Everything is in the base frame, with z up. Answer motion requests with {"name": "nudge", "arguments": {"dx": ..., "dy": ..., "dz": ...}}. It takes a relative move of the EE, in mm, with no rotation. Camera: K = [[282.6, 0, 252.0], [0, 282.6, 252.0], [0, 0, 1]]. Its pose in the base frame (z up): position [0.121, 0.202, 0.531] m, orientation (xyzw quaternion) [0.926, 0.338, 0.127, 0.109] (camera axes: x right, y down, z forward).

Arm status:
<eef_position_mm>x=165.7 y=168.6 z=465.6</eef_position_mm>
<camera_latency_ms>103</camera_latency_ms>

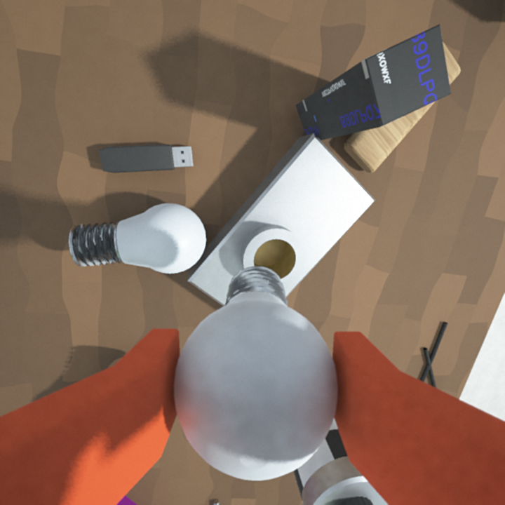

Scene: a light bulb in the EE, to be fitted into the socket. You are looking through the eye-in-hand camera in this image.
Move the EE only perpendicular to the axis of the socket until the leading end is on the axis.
{"name": "nudge", "arguments": {"dx": 14.2, "dy": 12.5, "dz": 0.0}}

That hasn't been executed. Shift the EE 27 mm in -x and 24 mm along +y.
{"name": "nudge", "arguments": {"dx": -27.0, "dy": 24.0, "dz": 0.0}}
